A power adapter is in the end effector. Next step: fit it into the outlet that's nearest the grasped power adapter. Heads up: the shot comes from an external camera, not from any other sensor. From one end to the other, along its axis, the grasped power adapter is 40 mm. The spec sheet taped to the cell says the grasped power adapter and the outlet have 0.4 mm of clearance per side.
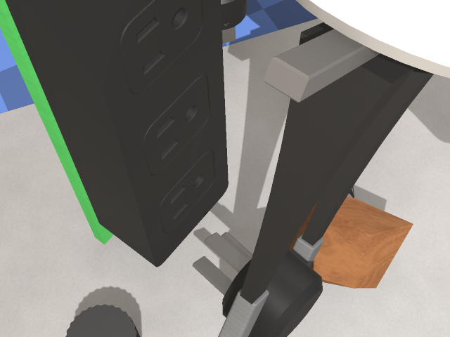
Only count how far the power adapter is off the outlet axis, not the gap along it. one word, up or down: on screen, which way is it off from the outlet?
down
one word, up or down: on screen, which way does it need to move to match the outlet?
up
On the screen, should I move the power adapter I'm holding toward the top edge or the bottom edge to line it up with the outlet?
top
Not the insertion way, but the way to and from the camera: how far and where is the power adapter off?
5 mm too far from the camera
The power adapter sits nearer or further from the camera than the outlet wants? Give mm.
Further, 5 mm.
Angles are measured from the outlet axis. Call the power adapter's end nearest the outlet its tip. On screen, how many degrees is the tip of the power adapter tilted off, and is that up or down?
6°, up
